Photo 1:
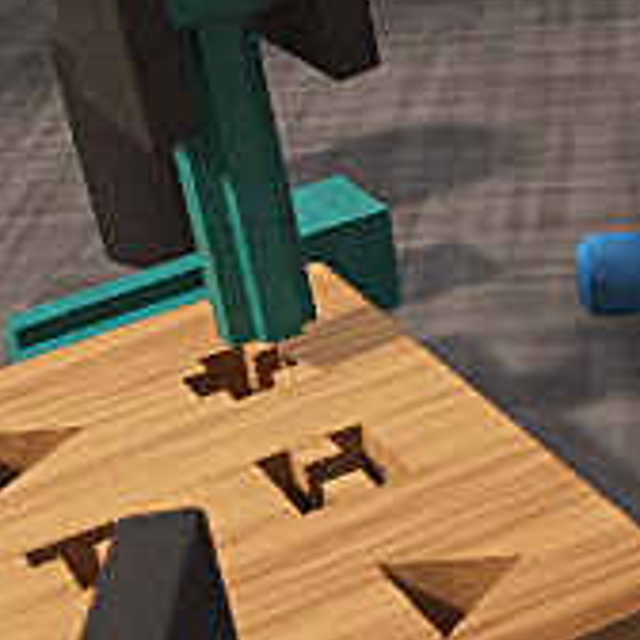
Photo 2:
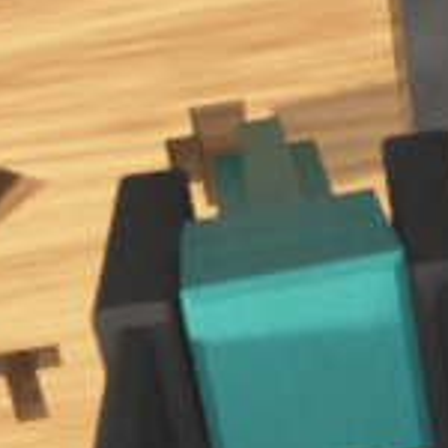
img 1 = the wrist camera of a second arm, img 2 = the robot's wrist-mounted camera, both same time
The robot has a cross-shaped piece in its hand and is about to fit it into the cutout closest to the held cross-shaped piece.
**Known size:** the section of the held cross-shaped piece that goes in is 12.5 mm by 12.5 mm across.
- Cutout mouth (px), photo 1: x=239, y=371
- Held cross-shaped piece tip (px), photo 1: x=268, y=330
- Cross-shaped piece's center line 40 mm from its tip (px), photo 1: x=203, y=38
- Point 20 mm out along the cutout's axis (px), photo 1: x=214, y=237
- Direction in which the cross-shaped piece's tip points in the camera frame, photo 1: [0.17, 0.90, 0.40]
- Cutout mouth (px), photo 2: x=224, y=154
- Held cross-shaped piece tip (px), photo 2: x=267, y=167
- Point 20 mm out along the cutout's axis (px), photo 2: x=233, y=231
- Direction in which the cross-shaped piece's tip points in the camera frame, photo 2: [-0.08, -0.27, 0.96]
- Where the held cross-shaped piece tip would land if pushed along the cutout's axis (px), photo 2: x=264, y=150
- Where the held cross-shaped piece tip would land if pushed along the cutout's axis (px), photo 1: x=274, y=361
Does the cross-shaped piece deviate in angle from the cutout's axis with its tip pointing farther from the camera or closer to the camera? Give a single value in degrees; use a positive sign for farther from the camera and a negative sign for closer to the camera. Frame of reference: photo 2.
+11
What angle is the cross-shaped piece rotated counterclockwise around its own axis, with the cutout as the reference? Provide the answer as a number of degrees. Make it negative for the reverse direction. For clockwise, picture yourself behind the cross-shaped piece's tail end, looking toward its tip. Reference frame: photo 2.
+1
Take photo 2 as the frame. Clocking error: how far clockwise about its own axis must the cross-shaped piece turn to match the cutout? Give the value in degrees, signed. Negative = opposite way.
+1
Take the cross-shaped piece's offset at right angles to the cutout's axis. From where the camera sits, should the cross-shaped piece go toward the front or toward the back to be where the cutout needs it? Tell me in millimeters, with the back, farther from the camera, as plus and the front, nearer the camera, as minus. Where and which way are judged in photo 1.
-1.2 mm
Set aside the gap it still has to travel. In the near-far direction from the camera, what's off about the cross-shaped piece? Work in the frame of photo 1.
It's too far from the camera.
